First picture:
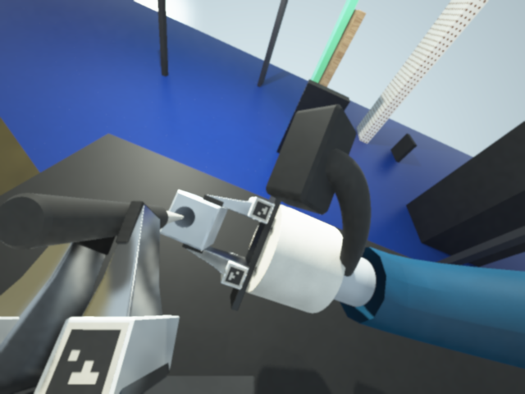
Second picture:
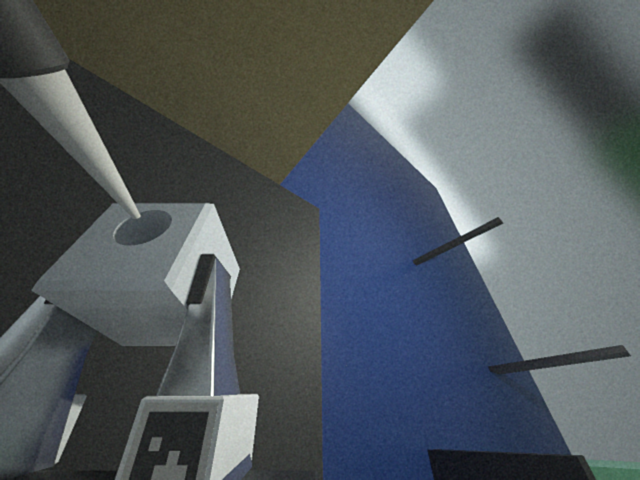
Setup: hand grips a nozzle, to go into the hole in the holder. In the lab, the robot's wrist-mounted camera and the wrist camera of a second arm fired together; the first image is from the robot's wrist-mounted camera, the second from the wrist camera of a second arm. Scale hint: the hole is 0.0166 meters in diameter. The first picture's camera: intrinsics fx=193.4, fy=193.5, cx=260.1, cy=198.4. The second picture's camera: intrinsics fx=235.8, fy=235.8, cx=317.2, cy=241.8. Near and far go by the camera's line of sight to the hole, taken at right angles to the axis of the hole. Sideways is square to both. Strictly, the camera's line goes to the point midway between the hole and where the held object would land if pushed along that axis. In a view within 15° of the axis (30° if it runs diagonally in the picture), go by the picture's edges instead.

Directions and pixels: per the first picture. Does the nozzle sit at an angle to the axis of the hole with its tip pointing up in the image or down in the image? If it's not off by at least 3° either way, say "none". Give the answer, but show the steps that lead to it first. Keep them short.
Tip at x=182, y=217
50 mm back along its center line: x=142, y=218
If it were straight, that would be at x=142, y=218
The difference has a component of 0.0 px up in the image
At about 2.05 px/mm, that's 0.0 / 2.05 = 0.0 mm
Its tail end leans asin(0.0 / 50) = 0° that way
Answer: none
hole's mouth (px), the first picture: x=184, y=217
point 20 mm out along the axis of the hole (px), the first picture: x=173, y=217
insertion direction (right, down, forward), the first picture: [-0.02, 0.09, 1.00]
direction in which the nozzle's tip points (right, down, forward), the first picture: [-0.02, 0.09, 1.00]
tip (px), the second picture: x=136, y=216
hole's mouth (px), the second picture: x=143, y=226
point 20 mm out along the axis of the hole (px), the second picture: x=101, y=168
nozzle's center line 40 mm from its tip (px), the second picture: x=13, y=48
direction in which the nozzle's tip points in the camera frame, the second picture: [0.00, 0.69, 0.73]
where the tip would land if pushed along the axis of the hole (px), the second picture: x=143, y=226
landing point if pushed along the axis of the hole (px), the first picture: x=184, y=217
